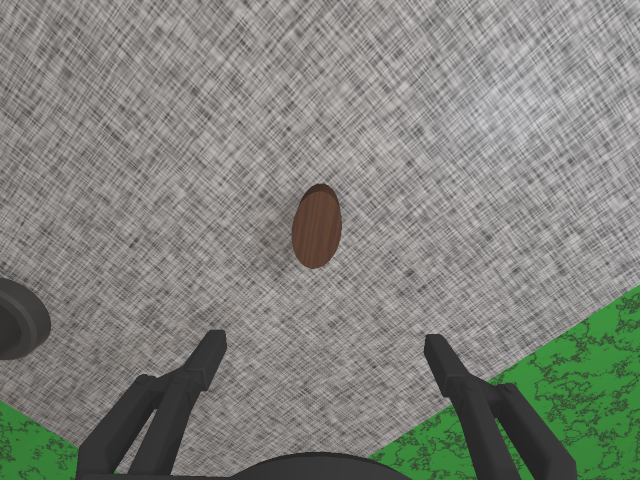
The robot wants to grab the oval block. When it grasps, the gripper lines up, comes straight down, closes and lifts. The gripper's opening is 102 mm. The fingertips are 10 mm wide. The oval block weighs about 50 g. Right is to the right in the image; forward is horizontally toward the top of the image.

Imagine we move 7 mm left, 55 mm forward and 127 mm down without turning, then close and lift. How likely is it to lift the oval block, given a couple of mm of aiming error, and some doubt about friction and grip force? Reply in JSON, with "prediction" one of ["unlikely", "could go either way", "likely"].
{"prediction": "could go either way"}
